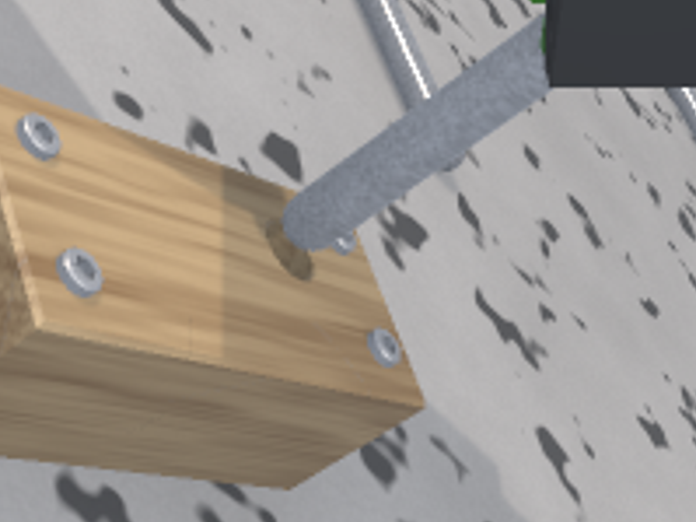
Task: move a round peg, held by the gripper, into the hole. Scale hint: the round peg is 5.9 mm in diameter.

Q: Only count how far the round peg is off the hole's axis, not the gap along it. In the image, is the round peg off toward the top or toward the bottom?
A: Top

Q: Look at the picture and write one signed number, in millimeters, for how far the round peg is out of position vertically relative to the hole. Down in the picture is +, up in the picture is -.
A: -1 mm
